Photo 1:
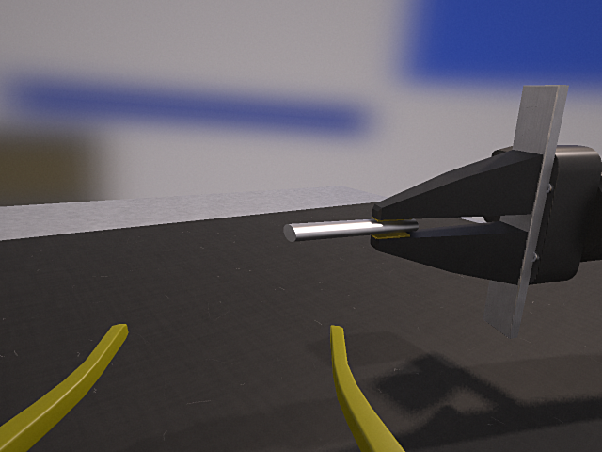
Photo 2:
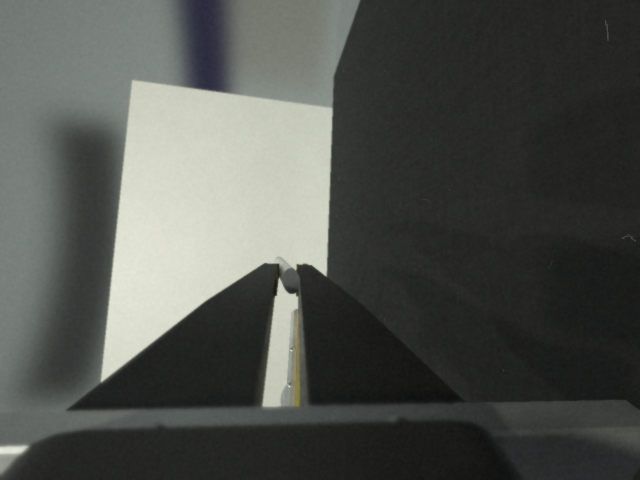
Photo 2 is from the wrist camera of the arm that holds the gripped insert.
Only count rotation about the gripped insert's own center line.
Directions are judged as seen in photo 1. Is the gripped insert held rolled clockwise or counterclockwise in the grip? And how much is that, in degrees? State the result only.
clockwise, 10°
